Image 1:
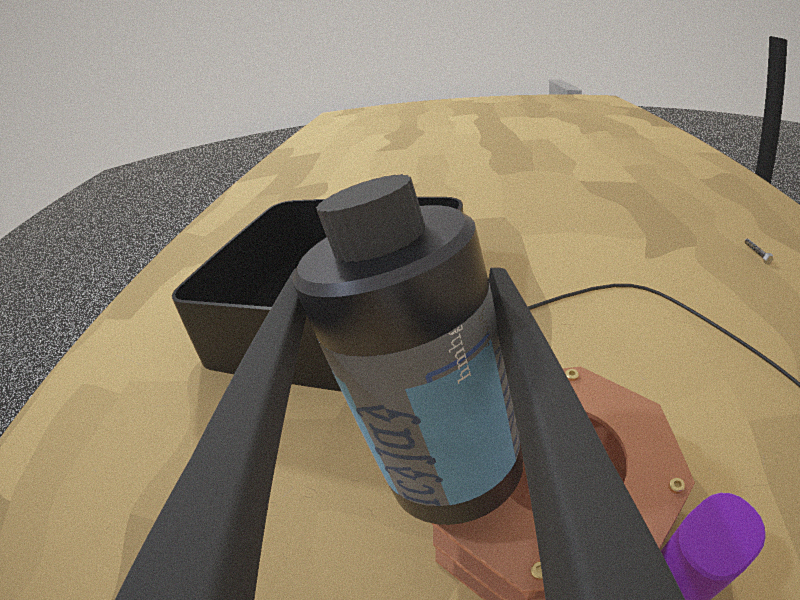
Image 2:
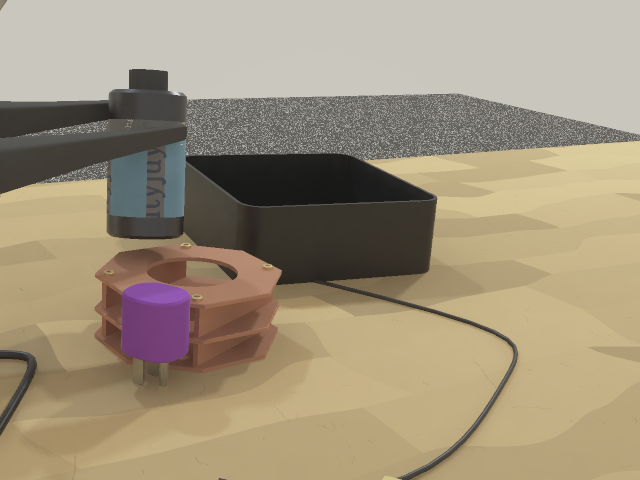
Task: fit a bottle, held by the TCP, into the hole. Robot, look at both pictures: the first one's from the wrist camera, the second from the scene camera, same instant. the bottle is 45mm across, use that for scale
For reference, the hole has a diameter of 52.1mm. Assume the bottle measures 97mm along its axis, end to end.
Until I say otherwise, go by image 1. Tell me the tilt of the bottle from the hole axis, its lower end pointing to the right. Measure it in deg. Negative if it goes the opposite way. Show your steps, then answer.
Lower end at (457, 471)
50 mm back along its center line: (418, 356)
If it were straight, that would be at (451, 363)
The difference has a component of 34.6 px to the left
At about 3.72 px/mm, that's 34.6 / 3.72 = 9.3 mm
Its tail end leans asin(9.3 / 50) = 11° that way, so its lower end points to the right
Answer: 11
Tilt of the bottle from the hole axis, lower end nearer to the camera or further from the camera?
nearer
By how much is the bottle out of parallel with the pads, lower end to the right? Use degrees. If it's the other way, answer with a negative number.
17
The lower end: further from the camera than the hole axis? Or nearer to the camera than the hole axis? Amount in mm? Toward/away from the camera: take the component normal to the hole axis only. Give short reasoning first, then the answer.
Image 1: lower end at (457, 471), hole at (561, 457)
Image 2: lower end at (145, 235), hole at (192, 271)
Let g be the gap along the axis, d the offset away from image 1's camera, and s the offset to the right in image 1
s ≈ -36.3 mm
In image 1 it looks -12.3 mm out along the axis: 0.6 g + 0.79 d + 0.14 s = -12.3
In image 2 it looks 20.1 mm out along the axis: 0.95 g + 0.11 d - 0.31 s = 20.1
Solving: g = 11.4 mm, d = -17.8 mm
Answer: 17.8 mm nearer
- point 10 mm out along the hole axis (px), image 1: (565, 441)
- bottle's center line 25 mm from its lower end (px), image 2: (146, 193)
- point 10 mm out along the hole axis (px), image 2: (193, 254)
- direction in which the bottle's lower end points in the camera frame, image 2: [-0.04, 0.99, 0.10]
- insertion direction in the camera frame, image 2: [-0.08, 0.96, 0.28]
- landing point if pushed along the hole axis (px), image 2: (144, 254)
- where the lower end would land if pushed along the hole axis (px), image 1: (458, 489)
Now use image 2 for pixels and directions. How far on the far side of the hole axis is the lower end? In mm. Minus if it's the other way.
29.3
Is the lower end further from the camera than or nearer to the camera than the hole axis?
further
